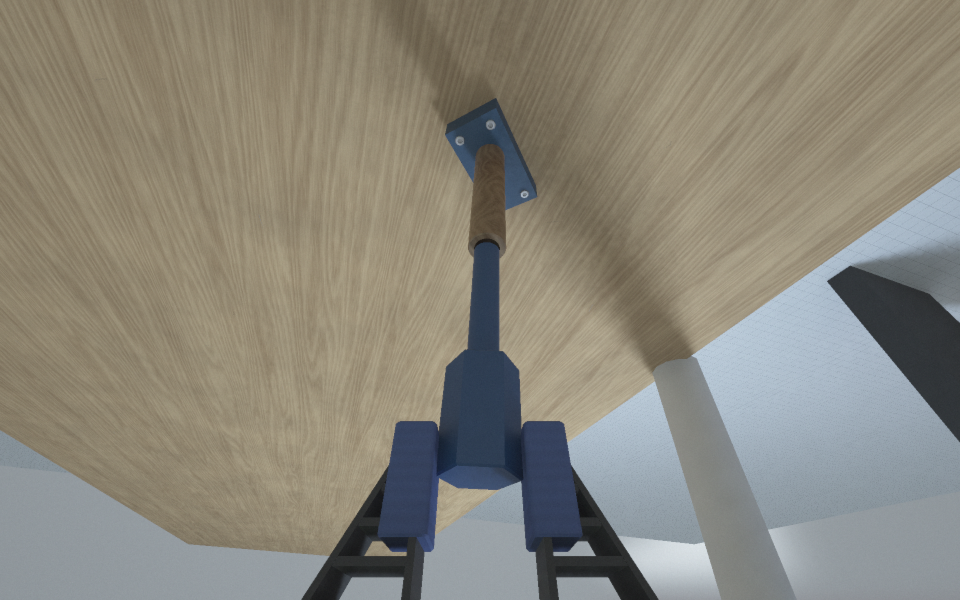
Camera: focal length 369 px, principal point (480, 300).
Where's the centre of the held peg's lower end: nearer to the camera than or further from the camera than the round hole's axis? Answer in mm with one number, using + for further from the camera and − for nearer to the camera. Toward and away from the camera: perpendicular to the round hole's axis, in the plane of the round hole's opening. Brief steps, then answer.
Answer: Tip at (486, 250), round hole at (487, 248)
Gap along the axis ≈ 1.1 mm
Pushed straight in, it lands at (486, 248)
Its miss has a component of 0.0 px nearer to the camera
Scale that way ≈ 1.99 px/mm
Offset = 0.0 / 1.99 = 0.0 mm
=> 0.0
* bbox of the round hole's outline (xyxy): [474, 238, 499, 258]
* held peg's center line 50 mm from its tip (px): (482, 362)
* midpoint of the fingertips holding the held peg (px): (479, 434)
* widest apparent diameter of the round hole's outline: 26 px
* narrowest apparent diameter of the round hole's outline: 20 px
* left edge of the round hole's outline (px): (474, 248)
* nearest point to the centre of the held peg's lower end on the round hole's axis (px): (486, 250)
